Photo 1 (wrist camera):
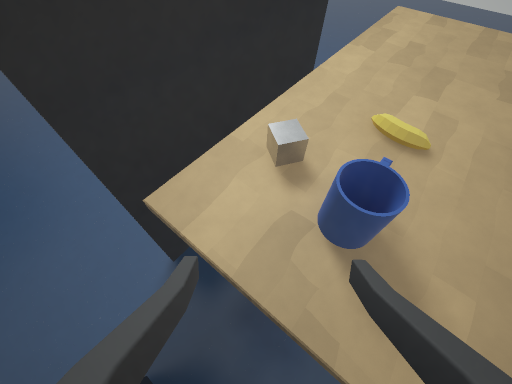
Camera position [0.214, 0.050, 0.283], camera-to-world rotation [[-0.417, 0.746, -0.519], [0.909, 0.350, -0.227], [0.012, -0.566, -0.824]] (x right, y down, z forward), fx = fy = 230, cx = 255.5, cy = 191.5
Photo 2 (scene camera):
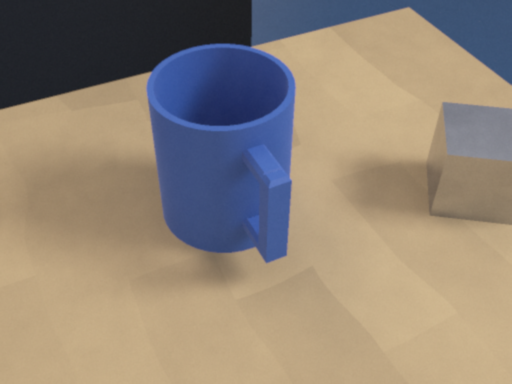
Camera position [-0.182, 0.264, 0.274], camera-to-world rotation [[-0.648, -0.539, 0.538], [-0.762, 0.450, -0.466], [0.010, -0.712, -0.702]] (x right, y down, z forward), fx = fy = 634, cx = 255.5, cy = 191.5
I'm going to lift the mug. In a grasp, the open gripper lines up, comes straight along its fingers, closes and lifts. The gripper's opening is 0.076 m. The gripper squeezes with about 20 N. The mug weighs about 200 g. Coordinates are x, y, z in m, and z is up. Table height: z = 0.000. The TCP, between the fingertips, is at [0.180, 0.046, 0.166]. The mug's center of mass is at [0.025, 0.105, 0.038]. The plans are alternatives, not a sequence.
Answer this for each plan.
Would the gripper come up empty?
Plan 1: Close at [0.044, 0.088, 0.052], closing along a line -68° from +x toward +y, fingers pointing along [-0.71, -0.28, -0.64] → Yes
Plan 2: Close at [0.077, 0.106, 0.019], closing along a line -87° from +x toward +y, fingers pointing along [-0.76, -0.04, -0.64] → Yes
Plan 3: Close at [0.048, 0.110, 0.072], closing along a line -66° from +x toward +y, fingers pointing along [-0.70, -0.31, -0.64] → No
